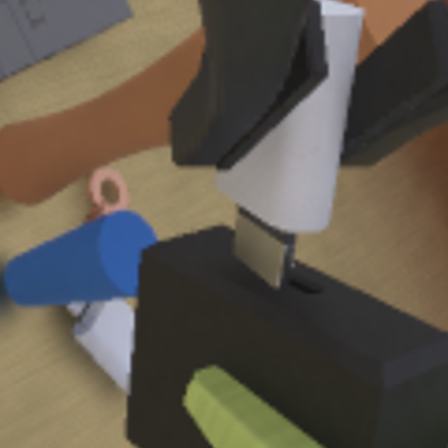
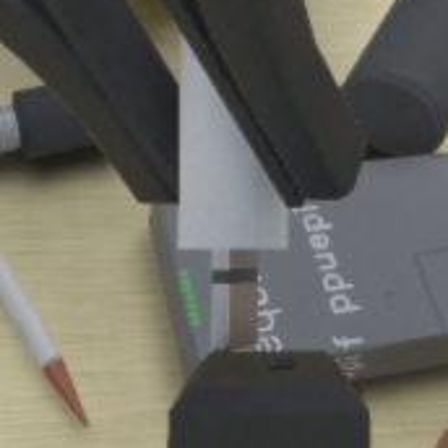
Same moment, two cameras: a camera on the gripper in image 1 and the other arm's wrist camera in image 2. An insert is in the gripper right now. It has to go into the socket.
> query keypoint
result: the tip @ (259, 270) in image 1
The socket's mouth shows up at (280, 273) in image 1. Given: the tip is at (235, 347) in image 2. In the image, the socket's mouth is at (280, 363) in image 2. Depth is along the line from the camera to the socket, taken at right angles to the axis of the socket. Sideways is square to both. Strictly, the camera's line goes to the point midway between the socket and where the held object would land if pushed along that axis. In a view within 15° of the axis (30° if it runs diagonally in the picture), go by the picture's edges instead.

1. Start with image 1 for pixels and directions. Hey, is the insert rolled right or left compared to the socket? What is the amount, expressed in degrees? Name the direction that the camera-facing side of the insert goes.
left, 15°
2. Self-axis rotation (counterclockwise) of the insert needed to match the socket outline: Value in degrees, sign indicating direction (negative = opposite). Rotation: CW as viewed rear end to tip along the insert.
15
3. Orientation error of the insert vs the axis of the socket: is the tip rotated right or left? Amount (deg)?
0°
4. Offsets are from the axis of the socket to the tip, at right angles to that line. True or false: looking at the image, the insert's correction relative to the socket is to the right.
True
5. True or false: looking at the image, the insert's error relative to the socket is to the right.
False
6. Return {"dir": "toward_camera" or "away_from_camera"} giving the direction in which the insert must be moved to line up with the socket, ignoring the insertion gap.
{"dir": "away_from_camera"}
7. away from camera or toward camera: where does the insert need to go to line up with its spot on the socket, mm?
away from camera, 4.0 mm
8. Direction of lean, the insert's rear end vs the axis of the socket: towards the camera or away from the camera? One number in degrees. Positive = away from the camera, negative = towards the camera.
0
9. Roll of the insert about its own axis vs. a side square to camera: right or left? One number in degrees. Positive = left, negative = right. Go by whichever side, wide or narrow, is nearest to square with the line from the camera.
-36
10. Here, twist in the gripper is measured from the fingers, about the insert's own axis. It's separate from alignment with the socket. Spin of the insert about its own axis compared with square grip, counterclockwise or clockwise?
counterclockwise
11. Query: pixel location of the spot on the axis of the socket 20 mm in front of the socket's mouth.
(298, 151)
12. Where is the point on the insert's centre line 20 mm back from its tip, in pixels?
(276, 145)
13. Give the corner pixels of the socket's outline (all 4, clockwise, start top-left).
(242, 258), (254, 254), (321, 288), (309, 293)
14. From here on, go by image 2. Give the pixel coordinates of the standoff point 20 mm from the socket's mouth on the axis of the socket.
(279, 187)
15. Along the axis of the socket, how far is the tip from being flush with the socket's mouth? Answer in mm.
1.8 mm
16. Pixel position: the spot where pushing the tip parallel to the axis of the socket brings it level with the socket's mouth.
(235, 363)
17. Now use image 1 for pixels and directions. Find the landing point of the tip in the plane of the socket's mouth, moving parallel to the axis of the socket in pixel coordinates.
(257, 280)
